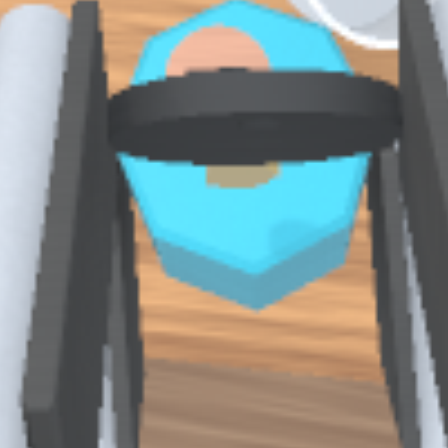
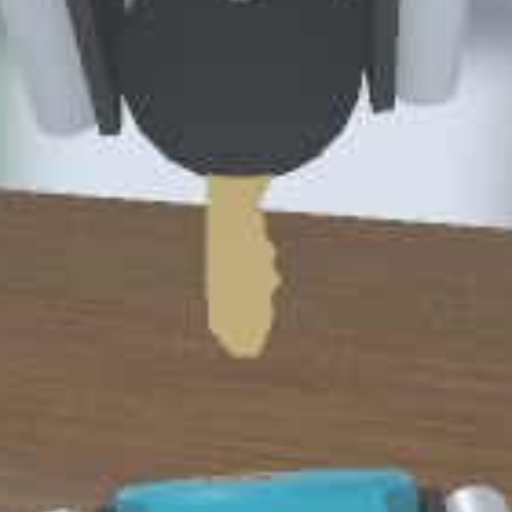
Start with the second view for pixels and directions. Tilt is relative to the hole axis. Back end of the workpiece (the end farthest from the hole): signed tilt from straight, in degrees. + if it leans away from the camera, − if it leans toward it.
-7°
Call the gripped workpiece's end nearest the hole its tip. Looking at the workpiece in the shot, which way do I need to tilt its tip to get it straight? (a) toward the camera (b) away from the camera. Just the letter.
a
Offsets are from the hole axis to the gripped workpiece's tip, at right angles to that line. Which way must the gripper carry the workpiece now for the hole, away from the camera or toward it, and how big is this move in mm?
Away from the camera, 15.8 mm.
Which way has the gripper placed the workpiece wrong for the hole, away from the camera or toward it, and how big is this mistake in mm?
Toward the camera, 15.8 mm.
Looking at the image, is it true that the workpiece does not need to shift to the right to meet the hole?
Yes
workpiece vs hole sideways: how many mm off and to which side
1.8 mm, right
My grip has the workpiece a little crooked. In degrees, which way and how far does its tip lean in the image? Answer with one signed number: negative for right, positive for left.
3°
